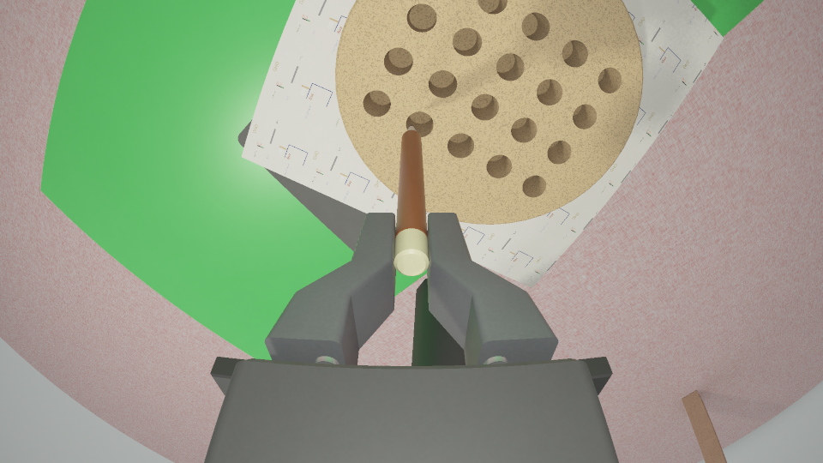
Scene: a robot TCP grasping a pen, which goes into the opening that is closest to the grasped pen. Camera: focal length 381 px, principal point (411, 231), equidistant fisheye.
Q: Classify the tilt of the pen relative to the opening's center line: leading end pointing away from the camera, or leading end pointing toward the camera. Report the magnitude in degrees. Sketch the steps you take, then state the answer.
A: Leading end at (411, 125)
50 mm back along its center line: (411, 159)
If it were straight, that would be at (406, 158)
The difference has a component of 0.0 px toward the camera
At about 1.95 px/mm, that's 0.0 / 1.95 = 0.0 mm
Its rear end leans asin(0.0 / 50) = 0° that way
Answer: 0°
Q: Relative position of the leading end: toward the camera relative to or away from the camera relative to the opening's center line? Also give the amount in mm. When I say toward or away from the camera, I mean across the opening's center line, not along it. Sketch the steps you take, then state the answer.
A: Leading end at (411, 125), opening at (419, 124)
Gap along the axis ≈ 15.0 mm
Pushed straight in, it lands at (412, 117)
Its miss has a component of 6.0 px toward the camera
Scale that way ≈ 1.5 px/mm
Offset = 6.0 / 1.5 = 4.0 mm
Answer: 4.0 mm toward
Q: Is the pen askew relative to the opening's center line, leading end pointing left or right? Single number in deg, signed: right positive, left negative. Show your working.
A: Leading end at (411, 125)
50 mm back along its center line: (411, 159)
If it were straight, that would be at (406, 158)
The difference has a component of 5.0 px right
At about 2.14 px/mm, that's 5.0 / 2.14 = 2.3 mm
Its rear end leans asin(2.3 / 50) = 3° that way, so its leading end points left
Answer: -3
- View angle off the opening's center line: 18°
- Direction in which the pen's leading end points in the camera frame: [0.00, -0.57, 0.82]
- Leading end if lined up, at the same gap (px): (419, 132)
